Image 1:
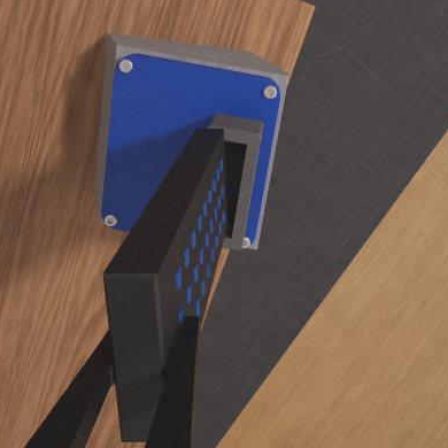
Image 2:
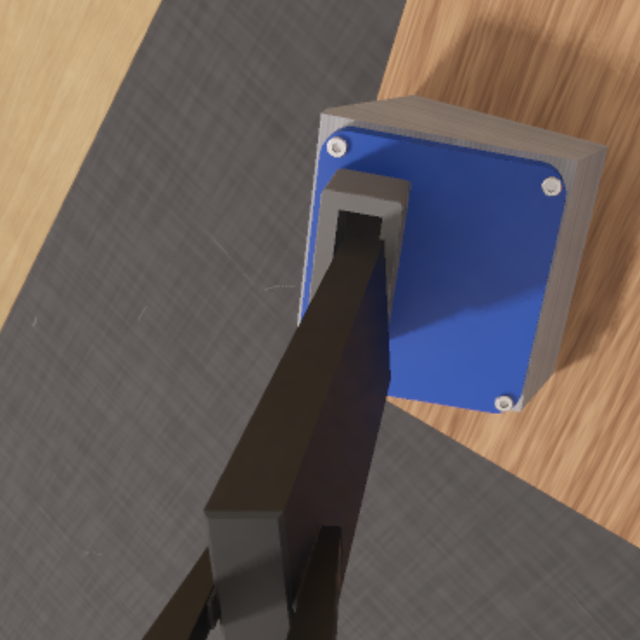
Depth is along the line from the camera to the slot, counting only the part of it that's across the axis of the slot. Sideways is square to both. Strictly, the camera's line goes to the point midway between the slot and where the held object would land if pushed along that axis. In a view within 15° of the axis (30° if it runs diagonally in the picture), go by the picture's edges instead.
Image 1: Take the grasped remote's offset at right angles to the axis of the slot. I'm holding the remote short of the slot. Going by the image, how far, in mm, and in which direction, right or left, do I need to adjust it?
7.3 mm, right
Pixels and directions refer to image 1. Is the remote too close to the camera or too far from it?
Too close
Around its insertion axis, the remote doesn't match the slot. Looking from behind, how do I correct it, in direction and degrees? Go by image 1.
Clockwise by 10°
